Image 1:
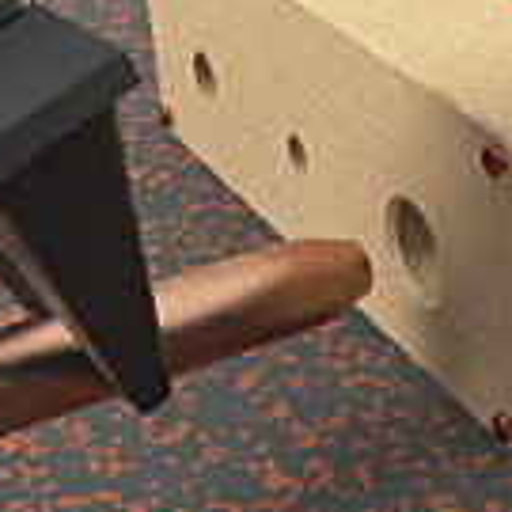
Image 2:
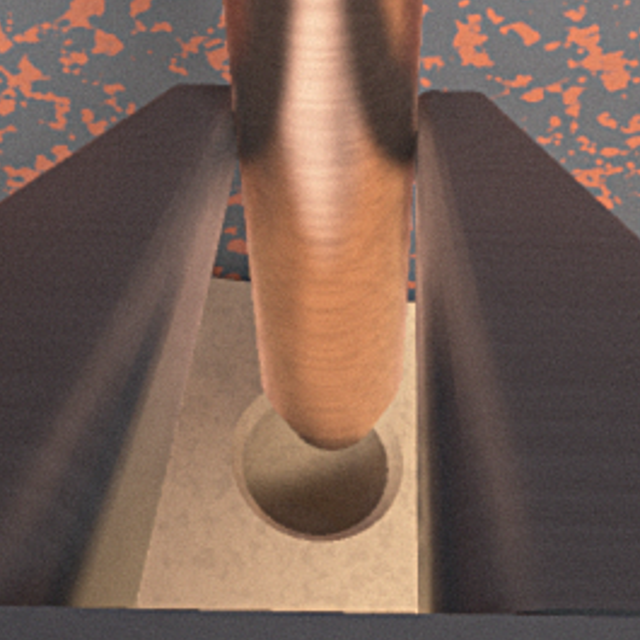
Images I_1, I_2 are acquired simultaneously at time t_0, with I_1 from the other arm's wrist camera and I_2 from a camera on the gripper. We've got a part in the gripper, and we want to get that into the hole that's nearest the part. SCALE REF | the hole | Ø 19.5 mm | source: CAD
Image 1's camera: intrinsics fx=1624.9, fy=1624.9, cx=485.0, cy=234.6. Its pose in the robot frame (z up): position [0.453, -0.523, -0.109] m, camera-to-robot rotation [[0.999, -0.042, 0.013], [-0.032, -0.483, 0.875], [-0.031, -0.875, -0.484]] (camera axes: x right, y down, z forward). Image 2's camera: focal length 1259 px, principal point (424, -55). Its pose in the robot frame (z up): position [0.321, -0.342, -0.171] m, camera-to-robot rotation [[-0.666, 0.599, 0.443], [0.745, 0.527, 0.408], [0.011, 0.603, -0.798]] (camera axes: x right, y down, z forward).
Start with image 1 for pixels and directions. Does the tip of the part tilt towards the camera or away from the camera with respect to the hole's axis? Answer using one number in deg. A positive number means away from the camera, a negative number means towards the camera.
+12
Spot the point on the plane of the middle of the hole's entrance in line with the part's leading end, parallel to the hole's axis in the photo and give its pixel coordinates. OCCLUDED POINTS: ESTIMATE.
(413, 249)
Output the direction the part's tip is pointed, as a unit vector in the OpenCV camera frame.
[0.75, -0.25, 0.62]
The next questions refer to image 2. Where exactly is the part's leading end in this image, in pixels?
(333, 406)
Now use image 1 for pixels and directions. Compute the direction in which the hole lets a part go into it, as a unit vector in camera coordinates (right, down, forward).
[0.85, -0.27, 0.44]
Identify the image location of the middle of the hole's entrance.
(412, 252)
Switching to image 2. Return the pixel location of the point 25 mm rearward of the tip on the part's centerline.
(330, 297)
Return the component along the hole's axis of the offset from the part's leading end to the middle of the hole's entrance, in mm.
12.6
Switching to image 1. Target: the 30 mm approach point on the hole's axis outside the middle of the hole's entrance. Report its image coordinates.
(270, 297)
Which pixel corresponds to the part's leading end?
(354, 267)
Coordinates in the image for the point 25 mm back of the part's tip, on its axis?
(243, 303)
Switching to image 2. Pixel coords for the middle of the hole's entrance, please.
(318, 455)
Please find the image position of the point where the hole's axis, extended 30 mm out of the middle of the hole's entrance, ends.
(359, 315)
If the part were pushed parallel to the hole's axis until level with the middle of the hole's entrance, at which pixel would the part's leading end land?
(316, 460)
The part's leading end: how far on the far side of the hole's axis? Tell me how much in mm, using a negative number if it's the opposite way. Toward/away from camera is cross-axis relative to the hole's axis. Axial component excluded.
-0.7
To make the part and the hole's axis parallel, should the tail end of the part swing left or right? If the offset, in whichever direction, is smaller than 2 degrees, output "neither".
Right
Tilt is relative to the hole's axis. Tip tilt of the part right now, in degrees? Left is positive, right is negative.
-9°
